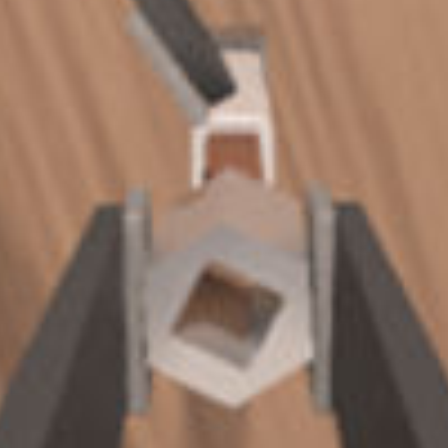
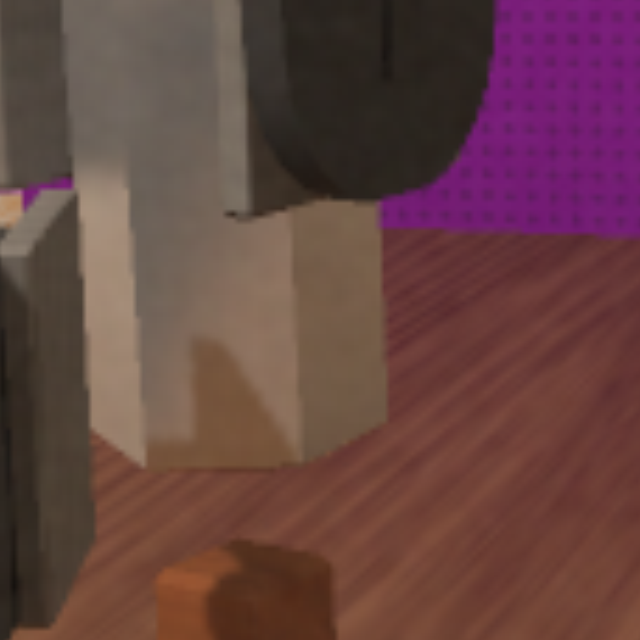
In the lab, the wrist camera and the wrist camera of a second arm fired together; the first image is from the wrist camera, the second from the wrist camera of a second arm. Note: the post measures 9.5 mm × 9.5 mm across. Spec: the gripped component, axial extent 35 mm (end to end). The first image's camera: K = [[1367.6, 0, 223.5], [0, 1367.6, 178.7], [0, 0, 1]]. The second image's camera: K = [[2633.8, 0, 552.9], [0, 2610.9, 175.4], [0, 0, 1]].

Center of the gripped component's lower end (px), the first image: x=233, y=243
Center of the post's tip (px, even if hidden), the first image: x=234, y=224
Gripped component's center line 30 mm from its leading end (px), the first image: x=228, y=303
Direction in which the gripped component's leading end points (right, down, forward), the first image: [0.02, -0.18, 0.98]
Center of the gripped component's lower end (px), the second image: x=239, y=428
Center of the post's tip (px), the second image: x=244, y=561
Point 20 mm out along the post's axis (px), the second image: x=231, y=293
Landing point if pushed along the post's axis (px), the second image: x=245, y=561
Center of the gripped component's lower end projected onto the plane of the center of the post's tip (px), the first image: x=233, y=224
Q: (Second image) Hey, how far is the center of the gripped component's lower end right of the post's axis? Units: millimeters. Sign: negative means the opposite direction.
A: 0.1
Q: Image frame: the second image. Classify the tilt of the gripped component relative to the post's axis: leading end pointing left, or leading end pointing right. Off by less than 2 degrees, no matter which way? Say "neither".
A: neither
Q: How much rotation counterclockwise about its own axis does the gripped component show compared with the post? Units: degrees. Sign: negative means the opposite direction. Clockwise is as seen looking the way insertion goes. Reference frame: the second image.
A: -27
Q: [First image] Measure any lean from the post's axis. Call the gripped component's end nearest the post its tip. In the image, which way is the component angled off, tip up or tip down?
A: Tip down
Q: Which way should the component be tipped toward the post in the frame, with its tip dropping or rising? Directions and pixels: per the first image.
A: rising
